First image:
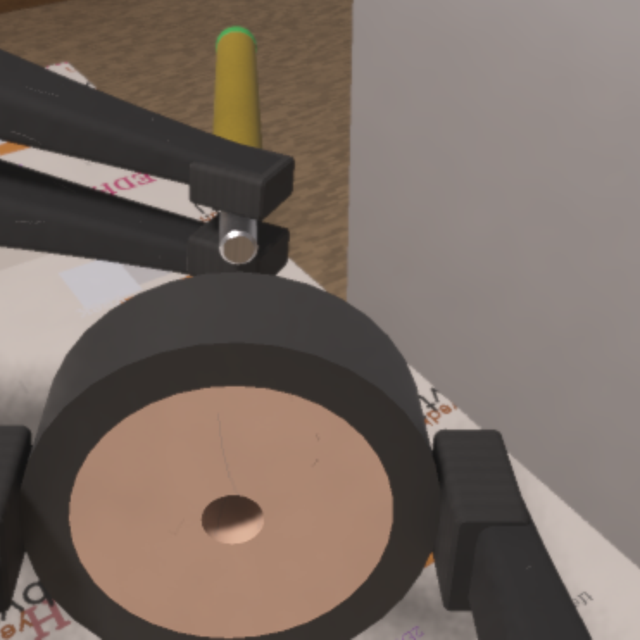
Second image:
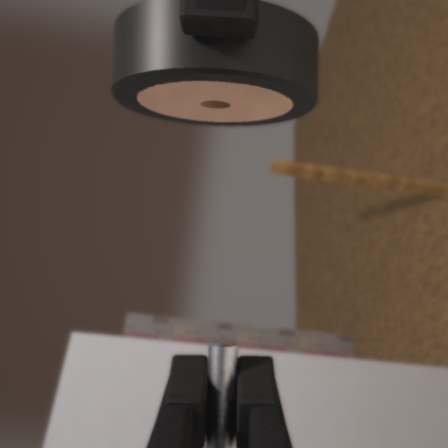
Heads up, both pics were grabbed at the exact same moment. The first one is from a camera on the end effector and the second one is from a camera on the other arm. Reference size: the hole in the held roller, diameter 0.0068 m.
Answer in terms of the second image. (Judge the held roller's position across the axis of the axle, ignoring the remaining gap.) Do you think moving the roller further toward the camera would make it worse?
Yes
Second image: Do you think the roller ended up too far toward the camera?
Yes
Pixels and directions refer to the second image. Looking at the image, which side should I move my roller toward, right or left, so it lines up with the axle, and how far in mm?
Right, 3.4 mm
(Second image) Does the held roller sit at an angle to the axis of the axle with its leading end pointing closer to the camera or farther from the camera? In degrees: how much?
1 degree farther
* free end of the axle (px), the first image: (238, 249)
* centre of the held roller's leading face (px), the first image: (235, 431)
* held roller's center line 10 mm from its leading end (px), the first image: (233, 489)
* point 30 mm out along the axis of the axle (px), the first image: (239, 352)
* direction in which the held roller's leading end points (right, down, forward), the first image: [-0.06, -0.39, 0.92]
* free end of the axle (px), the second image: (223, 341)
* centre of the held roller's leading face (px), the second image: (215, 104)
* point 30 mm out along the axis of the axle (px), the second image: (227, 202)
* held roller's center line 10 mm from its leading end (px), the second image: (217, 60)
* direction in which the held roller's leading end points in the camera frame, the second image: [-0.03, 1.00, -0.08]
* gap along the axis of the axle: 51.7 mm
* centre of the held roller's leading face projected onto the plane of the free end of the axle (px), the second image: (207, 341)
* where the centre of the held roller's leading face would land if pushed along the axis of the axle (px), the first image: (234, 231)
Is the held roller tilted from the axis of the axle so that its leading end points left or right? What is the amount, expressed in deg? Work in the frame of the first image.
1 degree right
